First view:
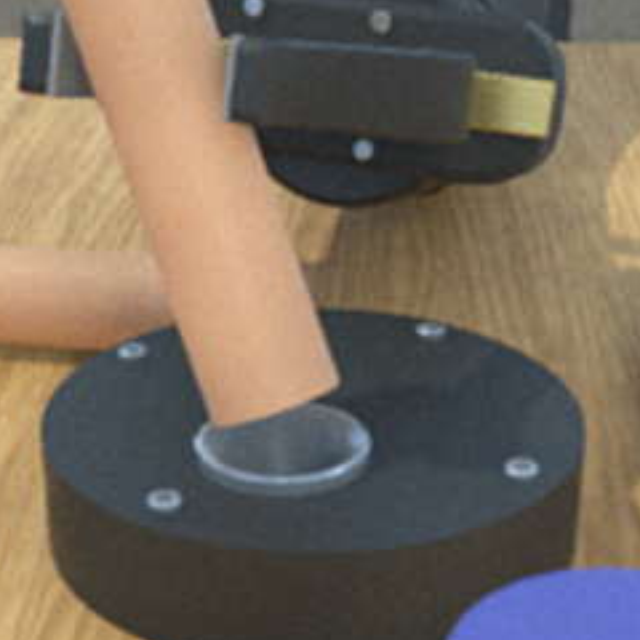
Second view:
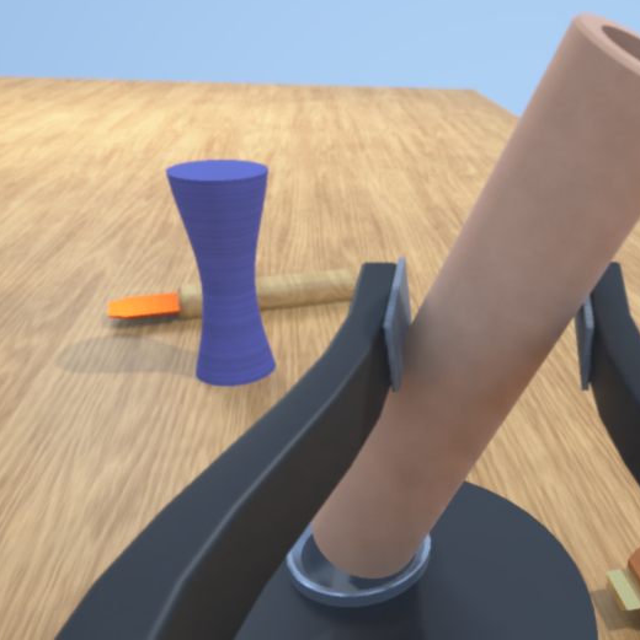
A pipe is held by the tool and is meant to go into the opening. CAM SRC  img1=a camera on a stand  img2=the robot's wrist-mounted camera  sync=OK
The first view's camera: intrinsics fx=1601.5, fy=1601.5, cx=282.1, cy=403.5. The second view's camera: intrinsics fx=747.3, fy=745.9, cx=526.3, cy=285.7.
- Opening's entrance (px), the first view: (282, 438)
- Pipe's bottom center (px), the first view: (276, 403)
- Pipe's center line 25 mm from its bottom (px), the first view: (234, 284)
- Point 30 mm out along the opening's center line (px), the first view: (282, 298)
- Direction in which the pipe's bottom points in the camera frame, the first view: [0.33, 0.94, 0.12]
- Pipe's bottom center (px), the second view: (365, 528)
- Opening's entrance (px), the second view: (359, 542)
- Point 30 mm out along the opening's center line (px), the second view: (356, 437)
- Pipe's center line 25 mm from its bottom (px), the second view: (405, 462)
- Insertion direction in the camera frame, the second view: [-0.06, 0.93, 0.36]
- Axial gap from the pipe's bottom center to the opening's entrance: 6.4 mm
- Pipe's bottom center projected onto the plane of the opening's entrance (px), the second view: (366, 549)
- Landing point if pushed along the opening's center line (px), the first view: (276, 432)

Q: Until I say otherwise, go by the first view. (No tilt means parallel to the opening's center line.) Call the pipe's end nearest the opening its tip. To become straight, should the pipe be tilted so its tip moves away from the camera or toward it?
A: It should be tilted so its tip moves away from the camera.

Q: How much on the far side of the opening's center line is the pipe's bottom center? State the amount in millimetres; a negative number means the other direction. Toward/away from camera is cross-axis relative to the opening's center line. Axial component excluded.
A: 2.8

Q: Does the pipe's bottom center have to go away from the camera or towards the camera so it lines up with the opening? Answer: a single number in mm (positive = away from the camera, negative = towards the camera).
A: -2.8

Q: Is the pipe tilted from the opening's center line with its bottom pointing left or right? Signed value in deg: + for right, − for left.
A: 19

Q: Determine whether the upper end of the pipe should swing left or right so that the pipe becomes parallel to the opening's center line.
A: Right

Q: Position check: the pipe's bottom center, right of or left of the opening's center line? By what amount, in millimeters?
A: 1.2 mm left

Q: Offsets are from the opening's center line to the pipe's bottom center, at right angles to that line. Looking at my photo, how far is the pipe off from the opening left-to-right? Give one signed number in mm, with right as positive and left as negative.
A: -1.2 mm
